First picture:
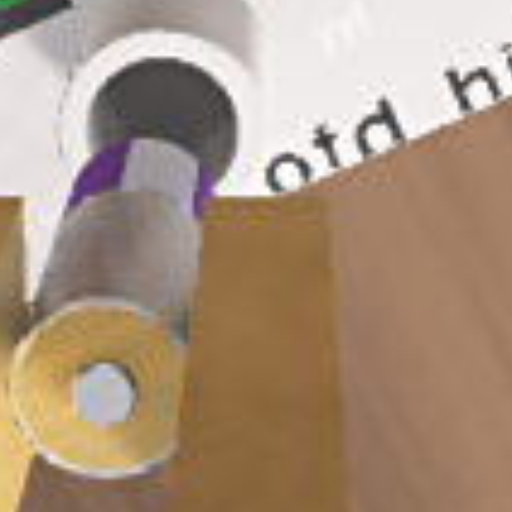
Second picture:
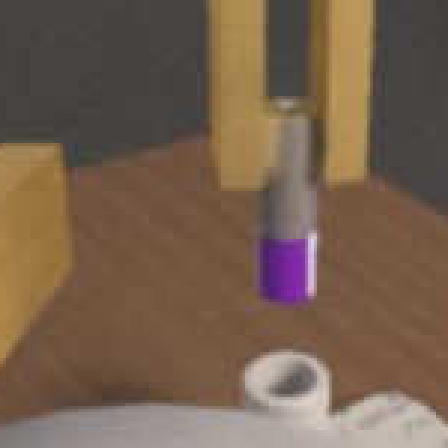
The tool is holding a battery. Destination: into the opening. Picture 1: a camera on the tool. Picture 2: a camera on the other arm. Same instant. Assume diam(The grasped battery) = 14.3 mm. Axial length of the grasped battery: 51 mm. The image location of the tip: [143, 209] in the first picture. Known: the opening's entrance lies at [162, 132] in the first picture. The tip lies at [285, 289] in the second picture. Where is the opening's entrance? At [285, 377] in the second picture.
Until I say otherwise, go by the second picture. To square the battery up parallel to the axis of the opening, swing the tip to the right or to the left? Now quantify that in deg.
0°
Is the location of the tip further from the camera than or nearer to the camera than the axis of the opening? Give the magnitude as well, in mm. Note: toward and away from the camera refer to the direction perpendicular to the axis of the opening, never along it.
1 mm nearer
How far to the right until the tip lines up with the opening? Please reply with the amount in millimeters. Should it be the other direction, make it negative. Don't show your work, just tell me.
0
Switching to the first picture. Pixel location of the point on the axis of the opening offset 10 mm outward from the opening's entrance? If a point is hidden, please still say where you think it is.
[157, 155]
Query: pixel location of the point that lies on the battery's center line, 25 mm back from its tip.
[126, 288]
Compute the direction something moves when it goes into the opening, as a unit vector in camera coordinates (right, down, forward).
[0.00, -0.30, 0.96]
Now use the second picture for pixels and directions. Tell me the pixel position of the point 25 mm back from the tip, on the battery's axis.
[286, 202]
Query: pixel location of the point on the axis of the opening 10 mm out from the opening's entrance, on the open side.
[286, 347]
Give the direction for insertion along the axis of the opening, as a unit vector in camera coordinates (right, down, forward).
[-0.05, 0.89, 0.46]
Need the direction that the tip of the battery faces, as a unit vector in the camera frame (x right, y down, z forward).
[-0.05, 0.89, 0.46]
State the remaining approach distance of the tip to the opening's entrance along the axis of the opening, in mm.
29 mm
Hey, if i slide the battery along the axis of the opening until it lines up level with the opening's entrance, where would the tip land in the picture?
[284, 379]
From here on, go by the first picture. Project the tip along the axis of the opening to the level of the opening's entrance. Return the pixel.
[158, 138]
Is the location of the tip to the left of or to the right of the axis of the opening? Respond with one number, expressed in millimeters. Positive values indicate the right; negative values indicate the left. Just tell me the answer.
0
